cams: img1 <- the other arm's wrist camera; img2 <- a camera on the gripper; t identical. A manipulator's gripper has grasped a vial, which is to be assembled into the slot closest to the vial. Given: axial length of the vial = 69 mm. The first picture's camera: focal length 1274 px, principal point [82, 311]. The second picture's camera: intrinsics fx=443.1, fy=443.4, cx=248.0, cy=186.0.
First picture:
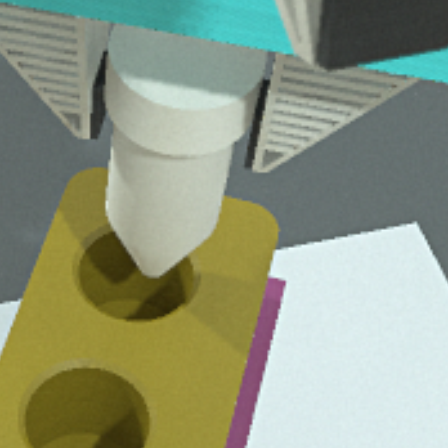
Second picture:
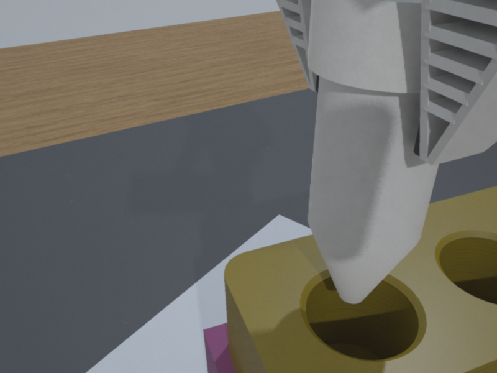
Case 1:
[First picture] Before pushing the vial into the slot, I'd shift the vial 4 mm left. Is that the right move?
Yes. It's already straight, so go ahead.
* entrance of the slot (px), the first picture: [136, 269]
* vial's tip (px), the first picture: [152, 266]
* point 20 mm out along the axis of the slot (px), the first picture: [142, 214]
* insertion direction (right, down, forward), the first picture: [-0.03, 0.57, 0.82]
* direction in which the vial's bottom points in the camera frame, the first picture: [-0.05, 0.55, 0.84]
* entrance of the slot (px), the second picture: [361, 308]
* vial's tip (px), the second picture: [351, 294]
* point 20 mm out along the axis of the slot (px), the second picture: [372, 244]
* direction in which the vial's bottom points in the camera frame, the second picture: [0.00, 0.86, 0.52]
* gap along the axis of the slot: 1 mm
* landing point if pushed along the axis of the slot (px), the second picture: [350, 298]
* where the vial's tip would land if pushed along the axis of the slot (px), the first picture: [152, 270]

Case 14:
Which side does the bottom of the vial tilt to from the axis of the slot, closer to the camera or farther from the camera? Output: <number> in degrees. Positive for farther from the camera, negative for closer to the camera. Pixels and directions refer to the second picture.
-2

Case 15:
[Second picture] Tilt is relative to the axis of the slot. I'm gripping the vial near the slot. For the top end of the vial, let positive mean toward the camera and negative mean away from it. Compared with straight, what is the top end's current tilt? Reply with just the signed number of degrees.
-2
